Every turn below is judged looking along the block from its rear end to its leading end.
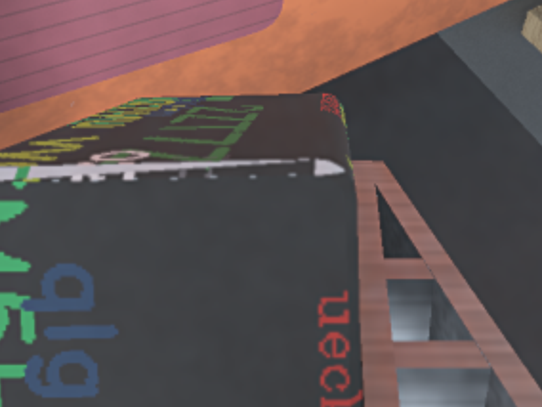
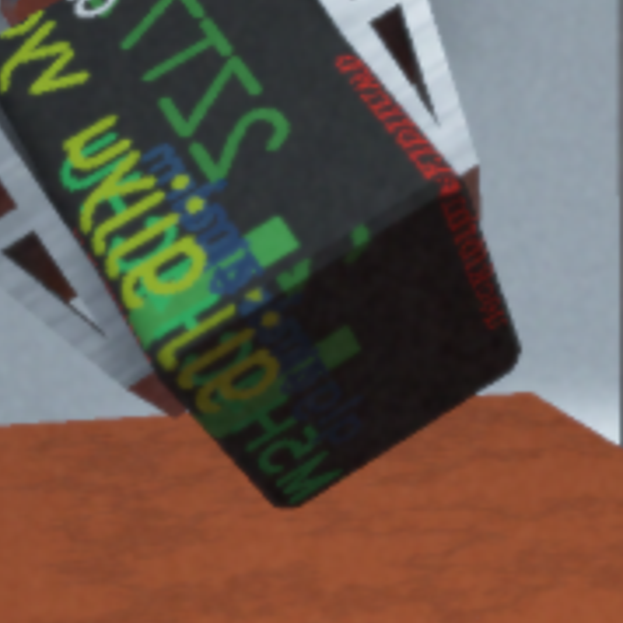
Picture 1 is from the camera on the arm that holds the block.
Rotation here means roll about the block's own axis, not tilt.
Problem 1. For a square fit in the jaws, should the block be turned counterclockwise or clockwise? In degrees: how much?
clockwise, 1 deg
